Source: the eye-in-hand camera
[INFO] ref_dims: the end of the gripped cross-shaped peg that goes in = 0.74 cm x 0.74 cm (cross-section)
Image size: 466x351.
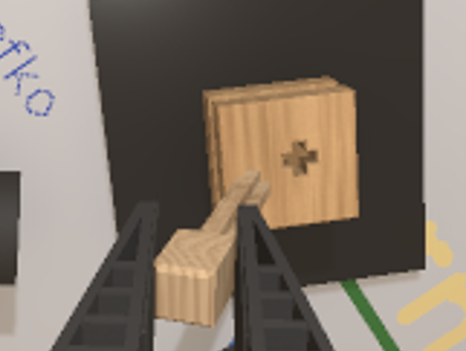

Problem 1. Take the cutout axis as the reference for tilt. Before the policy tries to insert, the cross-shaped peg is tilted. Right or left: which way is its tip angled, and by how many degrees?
Right, 25 degrees
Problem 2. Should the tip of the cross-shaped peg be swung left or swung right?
It should be swung left.
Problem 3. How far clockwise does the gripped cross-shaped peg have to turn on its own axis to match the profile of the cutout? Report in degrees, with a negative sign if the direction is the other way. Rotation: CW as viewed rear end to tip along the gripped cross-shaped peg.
-6
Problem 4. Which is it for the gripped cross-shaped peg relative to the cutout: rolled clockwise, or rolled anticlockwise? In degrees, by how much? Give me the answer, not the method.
Clockwise, 6°
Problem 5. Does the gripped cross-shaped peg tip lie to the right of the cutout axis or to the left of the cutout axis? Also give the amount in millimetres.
Left, 13.8 mm
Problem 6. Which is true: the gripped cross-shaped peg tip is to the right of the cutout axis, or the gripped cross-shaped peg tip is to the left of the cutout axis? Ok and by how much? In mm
Left, 13.8 mm
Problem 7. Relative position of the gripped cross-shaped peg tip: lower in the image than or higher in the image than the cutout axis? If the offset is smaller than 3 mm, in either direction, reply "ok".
ok
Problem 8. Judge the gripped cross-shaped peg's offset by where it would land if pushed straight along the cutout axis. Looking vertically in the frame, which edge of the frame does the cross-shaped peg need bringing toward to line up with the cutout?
The top edge
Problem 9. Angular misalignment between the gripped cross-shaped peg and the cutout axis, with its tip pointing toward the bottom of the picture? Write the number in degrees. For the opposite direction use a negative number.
-7
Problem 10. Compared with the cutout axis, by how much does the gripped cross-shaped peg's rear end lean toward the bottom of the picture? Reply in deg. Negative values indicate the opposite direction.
7
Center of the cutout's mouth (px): [300, 159]
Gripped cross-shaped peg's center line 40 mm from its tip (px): [199, 271]
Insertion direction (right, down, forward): [-0.15, -0.32, 0.94]
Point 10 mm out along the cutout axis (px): [312, 170]
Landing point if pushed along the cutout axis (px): [240, 169]
